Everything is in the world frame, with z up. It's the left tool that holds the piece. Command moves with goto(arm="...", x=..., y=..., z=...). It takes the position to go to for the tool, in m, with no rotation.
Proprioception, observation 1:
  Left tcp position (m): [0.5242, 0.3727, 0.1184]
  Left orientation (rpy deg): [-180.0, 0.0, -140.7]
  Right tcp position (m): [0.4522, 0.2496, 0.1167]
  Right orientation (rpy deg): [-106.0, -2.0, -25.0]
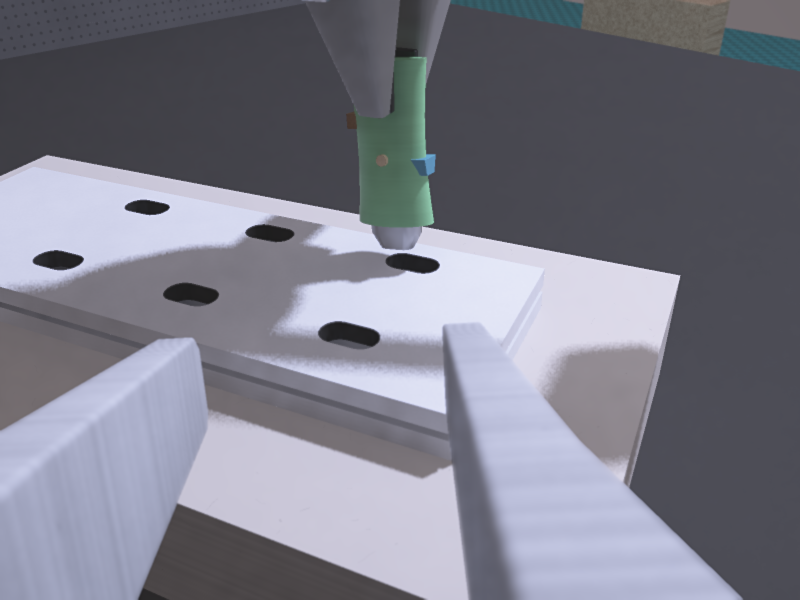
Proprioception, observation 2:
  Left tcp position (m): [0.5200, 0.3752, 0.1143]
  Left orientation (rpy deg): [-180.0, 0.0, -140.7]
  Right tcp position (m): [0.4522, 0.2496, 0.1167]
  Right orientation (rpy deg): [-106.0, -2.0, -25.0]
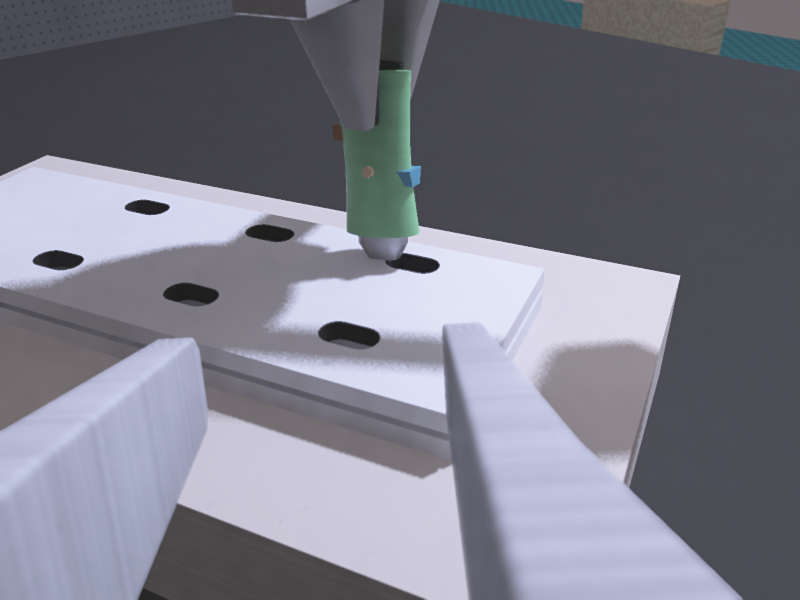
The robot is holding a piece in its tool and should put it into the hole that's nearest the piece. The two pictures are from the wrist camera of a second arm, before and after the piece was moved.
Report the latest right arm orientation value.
[-106.0, -2.0, -25.0]

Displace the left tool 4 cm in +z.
goto(arm="left", x=0.5200, y=0.3752, z=0.1543)
